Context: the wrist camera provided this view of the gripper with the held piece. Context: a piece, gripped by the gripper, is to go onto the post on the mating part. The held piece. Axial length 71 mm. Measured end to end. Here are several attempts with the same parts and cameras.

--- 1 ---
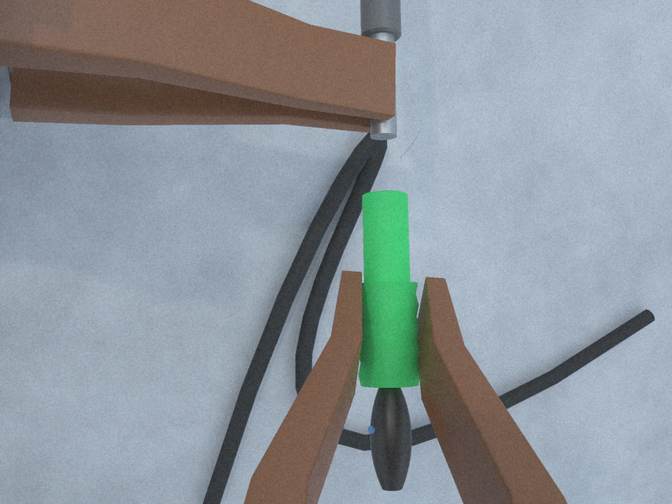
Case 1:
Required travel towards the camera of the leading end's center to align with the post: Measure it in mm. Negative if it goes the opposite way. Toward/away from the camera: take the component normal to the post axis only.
0
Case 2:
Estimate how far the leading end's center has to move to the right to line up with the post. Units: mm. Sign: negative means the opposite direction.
0
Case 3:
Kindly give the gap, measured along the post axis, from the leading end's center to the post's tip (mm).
15 mm

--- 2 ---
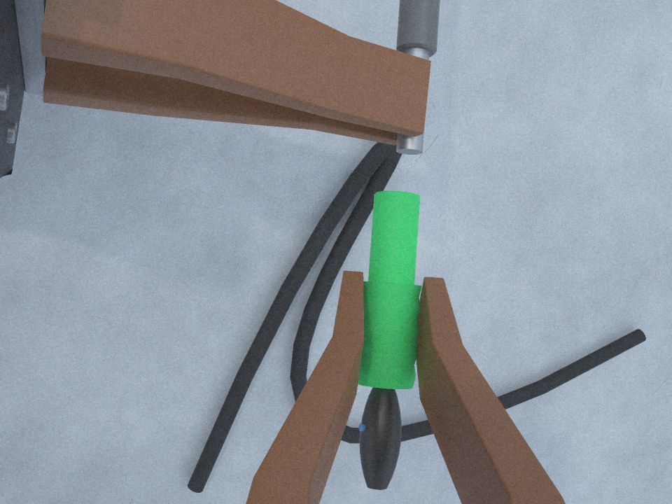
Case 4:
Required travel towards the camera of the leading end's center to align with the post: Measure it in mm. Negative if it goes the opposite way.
-4
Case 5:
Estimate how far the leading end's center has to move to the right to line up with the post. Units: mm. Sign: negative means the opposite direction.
2
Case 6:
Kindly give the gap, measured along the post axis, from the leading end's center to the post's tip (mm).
12 mm

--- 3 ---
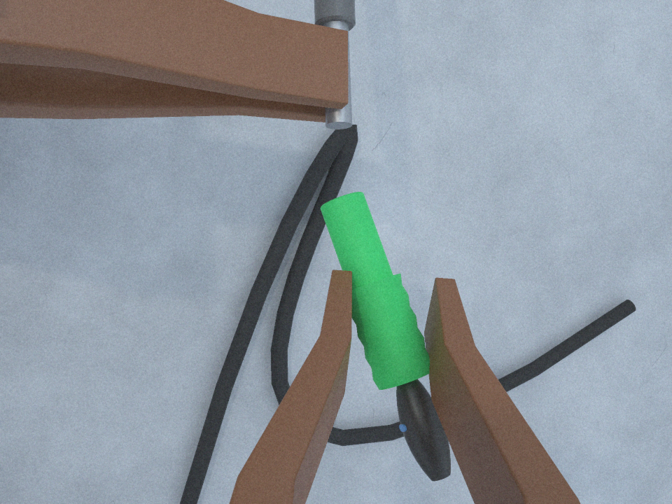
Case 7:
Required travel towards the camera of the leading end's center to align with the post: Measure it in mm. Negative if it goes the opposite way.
1
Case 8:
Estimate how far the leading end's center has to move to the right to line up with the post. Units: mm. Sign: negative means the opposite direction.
0
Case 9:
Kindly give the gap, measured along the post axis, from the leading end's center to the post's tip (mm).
19 mm

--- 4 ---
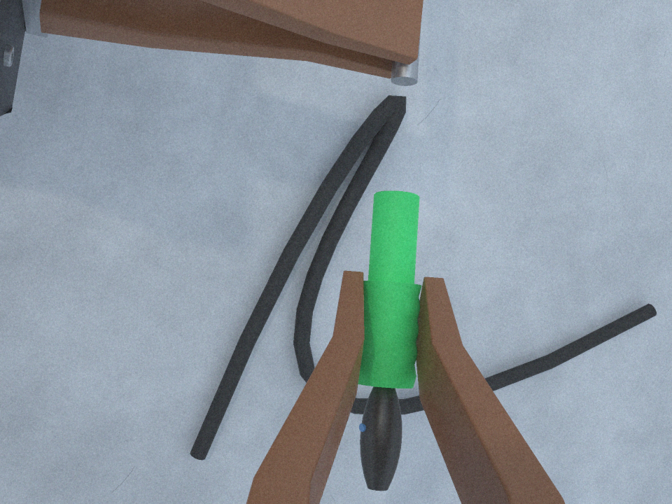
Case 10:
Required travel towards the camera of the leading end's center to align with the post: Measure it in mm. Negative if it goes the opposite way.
0
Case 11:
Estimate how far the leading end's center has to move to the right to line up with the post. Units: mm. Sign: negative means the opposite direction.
0
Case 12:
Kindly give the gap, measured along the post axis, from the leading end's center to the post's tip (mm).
29 mm

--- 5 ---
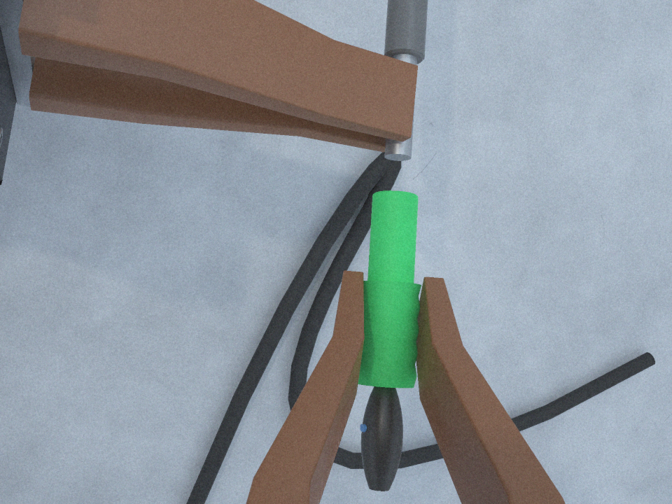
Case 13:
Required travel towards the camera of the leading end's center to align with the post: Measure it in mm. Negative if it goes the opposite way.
0
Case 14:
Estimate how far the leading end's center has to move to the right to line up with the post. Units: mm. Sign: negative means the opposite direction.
0
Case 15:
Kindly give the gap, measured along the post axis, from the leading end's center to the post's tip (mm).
10 mm
